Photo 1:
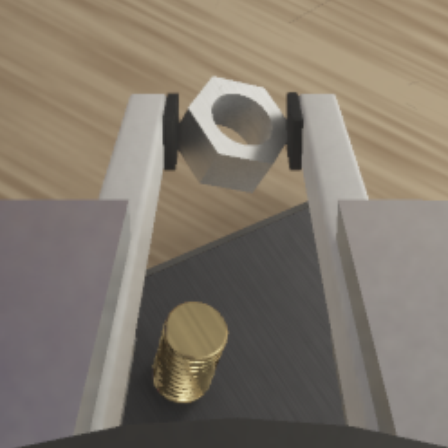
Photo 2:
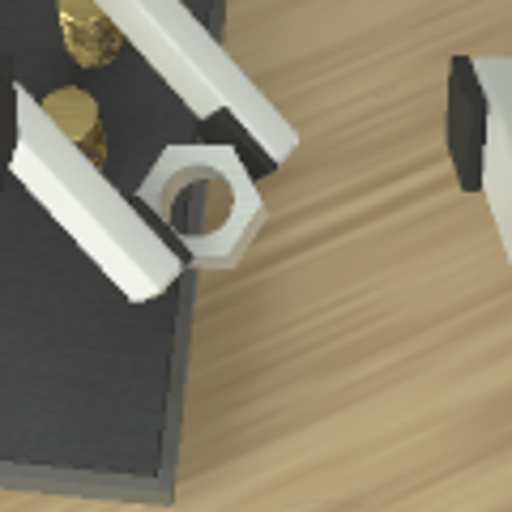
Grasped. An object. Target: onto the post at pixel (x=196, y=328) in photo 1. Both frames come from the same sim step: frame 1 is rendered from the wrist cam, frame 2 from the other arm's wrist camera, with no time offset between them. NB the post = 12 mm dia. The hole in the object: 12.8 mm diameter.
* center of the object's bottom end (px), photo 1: (222,150)
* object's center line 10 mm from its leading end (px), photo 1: (241,119)
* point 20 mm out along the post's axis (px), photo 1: (215,270)
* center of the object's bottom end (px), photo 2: (205,214)
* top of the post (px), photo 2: (68,114)
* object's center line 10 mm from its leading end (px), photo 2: (196,200)
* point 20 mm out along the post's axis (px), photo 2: (57,65)
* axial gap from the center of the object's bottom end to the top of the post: 0.93 cm
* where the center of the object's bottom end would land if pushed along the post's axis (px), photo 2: (206,233)
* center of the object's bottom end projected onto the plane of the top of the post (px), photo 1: (214,178)

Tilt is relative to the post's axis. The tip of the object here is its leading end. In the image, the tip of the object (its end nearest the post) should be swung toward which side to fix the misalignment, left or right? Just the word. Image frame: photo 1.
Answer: right

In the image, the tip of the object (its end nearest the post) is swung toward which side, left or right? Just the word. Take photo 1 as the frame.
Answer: left

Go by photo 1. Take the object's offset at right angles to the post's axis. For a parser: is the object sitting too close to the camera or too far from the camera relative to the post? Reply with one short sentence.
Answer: It is too far from the camera.

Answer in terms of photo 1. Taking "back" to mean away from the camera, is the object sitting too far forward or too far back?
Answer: too far back
